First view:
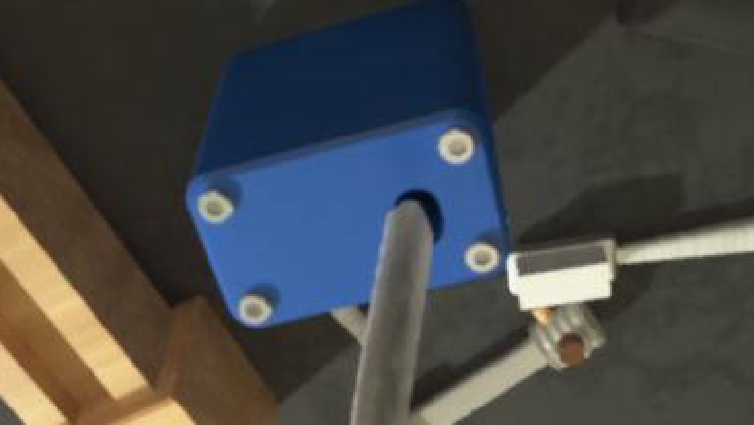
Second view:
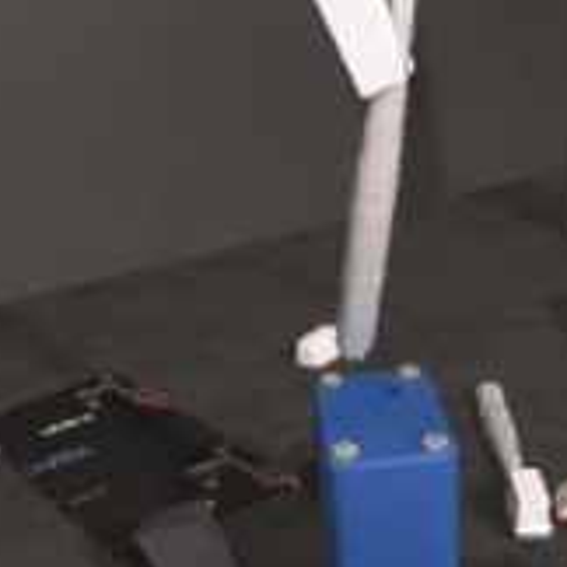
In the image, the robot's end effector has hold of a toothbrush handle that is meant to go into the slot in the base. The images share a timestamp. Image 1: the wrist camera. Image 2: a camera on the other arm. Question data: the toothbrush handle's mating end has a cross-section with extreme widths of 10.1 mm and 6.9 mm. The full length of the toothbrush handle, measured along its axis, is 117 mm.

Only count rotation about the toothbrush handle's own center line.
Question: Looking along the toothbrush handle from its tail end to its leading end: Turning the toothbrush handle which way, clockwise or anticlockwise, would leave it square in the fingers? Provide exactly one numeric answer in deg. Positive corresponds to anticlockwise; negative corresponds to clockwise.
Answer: -20
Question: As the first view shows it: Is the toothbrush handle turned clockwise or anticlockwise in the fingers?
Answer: anticlockwise
